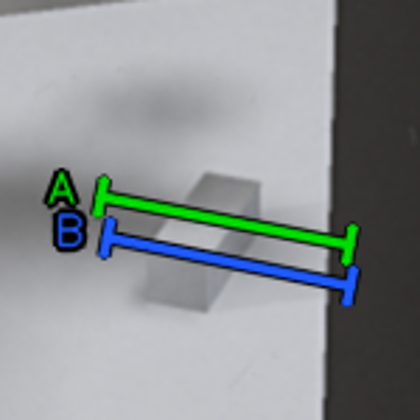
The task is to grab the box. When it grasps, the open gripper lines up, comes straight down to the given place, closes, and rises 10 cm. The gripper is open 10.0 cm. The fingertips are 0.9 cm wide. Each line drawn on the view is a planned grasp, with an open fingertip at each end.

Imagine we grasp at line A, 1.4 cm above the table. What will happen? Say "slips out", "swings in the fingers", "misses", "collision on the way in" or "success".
success
